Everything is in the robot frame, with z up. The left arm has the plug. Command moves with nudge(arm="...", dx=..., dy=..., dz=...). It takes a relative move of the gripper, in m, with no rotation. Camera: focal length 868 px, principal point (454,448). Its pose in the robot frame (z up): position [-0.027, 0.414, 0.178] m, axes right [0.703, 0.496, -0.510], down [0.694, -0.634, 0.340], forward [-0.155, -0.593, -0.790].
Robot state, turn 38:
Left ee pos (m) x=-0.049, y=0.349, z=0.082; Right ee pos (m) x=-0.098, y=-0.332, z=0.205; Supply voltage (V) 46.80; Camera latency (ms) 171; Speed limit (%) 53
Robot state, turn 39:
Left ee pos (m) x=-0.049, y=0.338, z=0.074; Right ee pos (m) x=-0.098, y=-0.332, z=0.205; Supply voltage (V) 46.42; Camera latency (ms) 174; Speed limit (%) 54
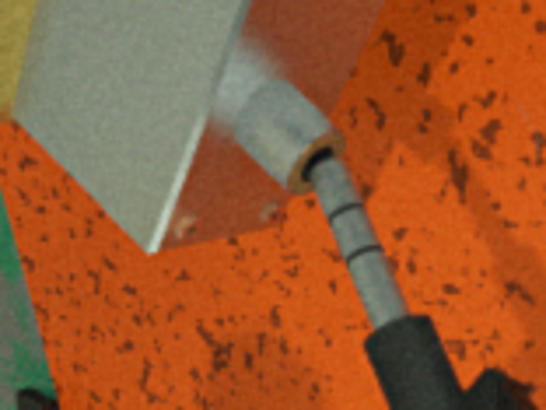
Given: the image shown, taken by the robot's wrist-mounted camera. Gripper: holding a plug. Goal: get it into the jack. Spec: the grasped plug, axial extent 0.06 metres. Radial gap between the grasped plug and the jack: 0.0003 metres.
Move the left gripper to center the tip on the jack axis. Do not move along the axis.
nudge(arm="left", dx=0.000, dy=0.000, dz=0.001)

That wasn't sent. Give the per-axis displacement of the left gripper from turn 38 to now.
x=0.000, y=-0.011, z=-0.008
